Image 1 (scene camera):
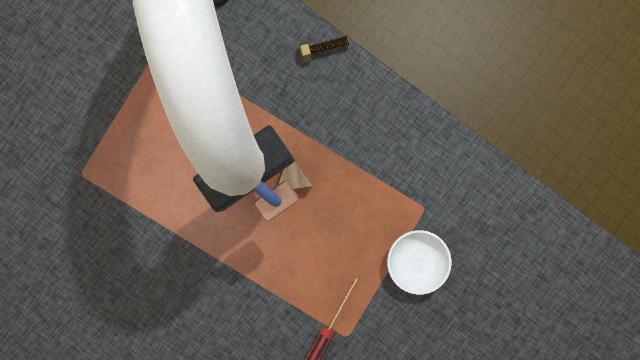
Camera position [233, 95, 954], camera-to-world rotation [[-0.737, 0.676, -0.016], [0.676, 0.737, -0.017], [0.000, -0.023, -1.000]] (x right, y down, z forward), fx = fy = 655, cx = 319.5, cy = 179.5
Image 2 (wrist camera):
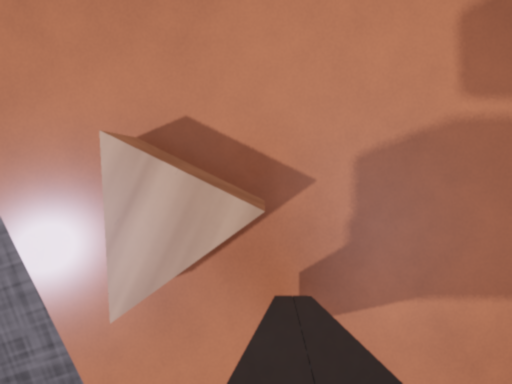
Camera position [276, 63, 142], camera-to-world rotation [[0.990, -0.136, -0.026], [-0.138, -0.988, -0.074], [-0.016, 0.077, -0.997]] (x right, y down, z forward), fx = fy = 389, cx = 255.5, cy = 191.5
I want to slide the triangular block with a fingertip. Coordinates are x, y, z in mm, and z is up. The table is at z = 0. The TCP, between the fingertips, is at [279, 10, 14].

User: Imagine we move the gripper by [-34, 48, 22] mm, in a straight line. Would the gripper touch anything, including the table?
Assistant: Yes.

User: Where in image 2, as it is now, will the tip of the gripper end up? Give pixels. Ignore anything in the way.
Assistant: [151, 196]
